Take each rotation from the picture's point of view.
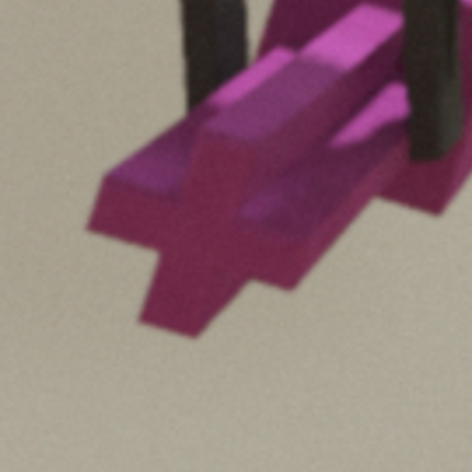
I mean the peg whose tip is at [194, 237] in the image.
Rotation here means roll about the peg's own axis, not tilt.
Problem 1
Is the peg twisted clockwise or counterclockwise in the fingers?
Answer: Clockwise
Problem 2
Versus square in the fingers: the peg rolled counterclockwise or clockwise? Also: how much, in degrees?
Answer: Clockwise, 20°
